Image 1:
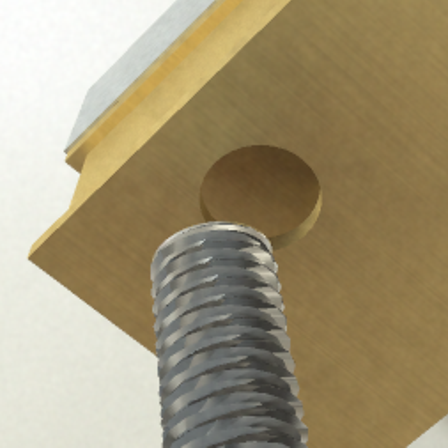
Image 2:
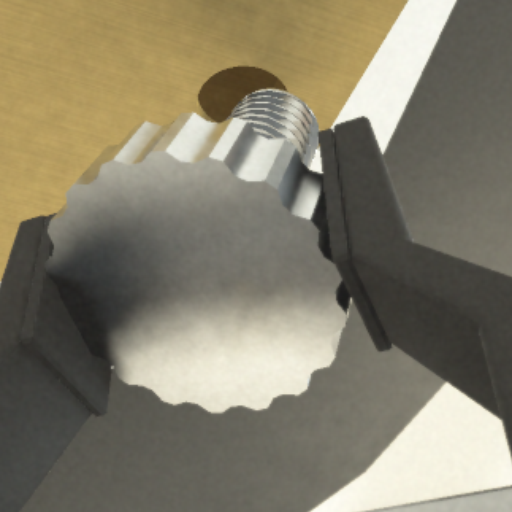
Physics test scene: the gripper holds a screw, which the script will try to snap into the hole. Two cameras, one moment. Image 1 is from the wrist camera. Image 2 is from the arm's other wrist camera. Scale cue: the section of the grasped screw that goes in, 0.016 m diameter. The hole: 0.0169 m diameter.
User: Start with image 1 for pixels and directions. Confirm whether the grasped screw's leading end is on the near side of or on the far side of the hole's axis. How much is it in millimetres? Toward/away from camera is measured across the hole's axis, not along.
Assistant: Far side, 1 mm

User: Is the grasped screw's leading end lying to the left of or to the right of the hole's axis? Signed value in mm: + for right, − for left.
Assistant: -6

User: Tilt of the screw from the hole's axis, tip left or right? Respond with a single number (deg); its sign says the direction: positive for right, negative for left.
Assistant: -9

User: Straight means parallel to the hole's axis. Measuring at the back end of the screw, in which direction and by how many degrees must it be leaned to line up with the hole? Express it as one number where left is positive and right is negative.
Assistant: +9°

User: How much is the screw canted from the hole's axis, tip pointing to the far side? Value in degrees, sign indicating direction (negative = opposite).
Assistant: -19

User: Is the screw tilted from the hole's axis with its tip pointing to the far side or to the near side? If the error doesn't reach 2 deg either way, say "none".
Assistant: Near side
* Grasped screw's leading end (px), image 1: (212, 257)
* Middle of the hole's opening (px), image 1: (260, 199)
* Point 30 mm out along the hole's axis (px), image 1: (260, 357)
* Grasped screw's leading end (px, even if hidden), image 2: (274, 130)
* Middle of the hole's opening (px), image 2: (243, 104)
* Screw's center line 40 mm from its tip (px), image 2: (207, 258)
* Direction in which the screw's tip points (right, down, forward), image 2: [0.26, -0.50, 0.83]
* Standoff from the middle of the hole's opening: 11 mm
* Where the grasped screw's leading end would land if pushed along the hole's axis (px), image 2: (272, 89)
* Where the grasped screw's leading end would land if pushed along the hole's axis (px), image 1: (216, 206)
